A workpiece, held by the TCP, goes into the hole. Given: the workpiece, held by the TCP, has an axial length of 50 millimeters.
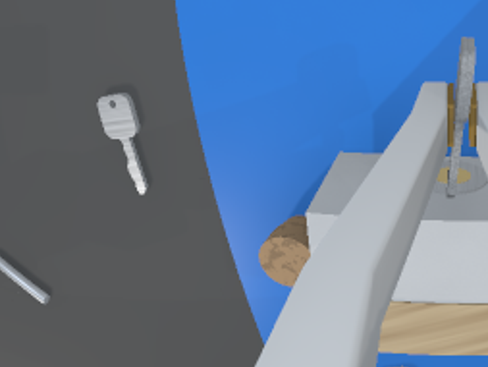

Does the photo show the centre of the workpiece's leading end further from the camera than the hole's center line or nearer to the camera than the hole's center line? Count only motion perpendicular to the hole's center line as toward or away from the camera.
nearer
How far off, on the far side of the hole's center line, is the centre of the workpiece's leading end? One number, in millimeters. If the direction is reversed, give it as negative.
-16
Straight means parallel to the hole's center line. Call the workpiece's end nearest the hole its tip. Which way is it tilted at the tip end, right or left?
left
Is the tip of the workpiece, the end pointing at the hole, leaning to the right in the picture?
No
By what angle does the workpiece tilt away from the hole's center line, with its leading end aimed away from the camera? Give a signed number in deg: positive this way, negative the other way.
7
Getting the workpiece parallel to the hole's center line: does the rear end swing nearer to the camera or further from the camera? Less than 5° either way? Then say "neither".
further
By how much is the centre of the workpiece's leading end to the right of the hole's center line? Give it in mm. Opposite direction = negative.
0
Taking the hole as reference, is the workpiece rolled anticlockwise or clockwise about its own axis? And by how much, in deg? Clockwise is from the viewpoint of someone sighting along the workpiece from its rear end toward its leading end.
Hard to tell from this view: somewhere between 21° clockwise and 18° anticlockwise. I'd look again from closer, or from another side.
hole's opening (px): (451, 175)
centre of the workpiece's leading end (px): (450, 195)
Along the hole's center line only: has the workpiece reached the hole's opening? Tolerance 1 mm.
yes
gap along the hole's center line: 0 mm
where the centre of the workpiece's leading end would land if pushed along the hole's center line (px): (450, 197)
